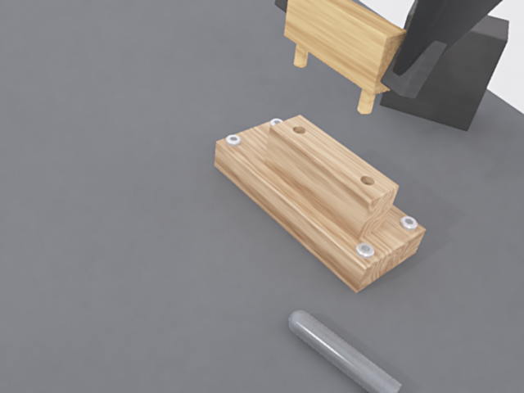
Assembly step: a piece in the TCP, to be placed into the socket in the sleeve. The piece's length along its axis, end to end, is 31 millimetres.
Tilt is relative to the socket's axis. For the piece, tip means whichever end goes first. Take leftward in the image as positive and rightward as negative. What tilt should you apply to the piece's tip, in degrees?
2°
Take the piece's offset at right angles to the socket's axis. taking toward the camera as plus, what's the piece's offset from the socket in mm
-6 mm
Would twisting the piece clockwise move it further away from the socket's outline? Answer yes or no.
Yes
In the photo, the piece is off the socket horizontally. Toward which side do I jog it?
The right side
